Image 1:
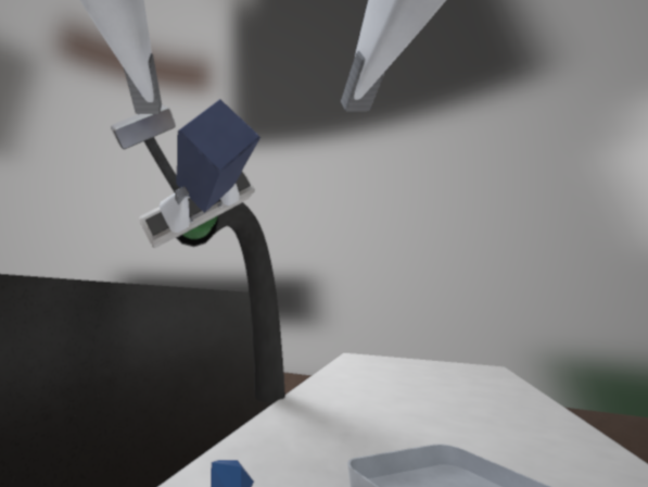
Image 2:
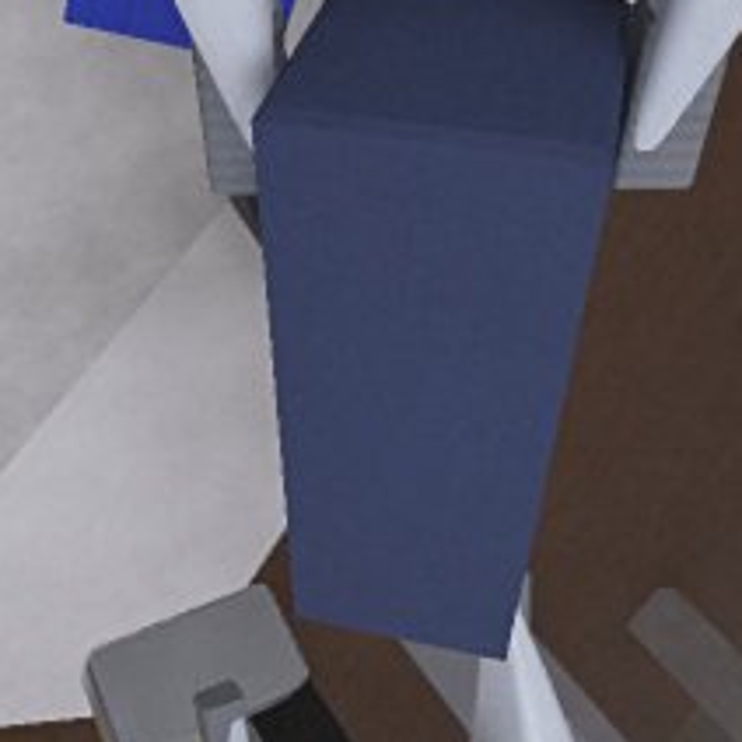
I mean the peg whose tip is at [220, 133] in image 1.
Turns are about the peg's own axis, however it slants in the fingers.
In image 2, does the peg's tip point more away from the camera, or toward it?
Away
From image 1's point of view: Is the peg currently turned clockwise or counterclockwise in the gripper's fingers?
Counterclockwise
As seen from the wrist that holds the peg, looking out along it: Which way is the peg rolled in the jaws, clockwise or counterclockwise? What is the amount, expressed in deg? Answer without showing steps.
Clockwise, 15°
